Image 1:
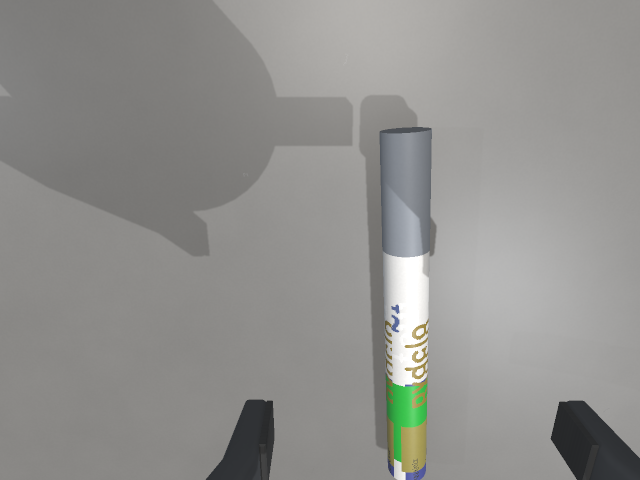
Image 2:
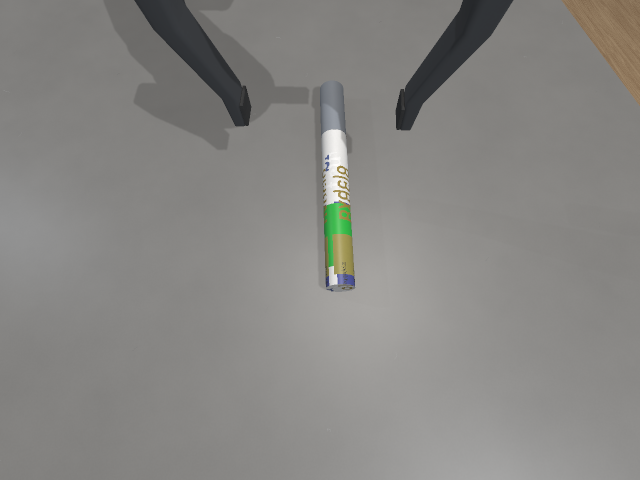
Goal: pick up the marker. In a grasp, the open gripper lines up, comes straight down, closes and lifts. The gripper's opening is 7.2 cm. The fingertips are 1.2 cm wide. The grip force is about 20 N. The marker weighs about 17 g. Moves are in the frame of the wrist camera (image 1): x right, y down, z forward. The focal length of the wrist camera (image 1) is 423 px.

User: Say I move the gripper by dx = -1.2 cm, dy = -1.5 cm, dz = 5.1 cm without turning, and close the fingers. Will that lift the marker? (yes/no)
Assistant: yes

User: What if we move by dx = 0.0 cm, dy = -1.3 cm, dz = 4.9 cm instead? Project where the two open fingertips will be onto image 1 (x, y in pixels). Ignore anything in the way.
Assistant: (288, 329) and (480, 330)

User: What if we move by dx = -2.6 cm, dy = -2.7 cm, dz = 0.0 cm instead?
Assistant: (175, 315) and (454, 316)

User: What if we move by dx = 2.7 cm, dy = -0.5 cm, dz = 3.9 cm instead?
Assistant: (362, 355) and (568, 356)

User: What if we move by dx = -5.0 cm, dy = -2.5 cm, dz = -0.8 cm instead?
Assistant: (59, 330) and (360, 331)

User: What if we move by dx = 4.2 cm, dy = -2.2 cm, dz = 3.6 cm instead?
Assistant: (407, 310) and (618, 311)

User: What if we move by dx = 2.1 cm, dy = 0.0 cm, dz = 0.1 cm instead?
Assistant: (354, 417) and (633, 418)
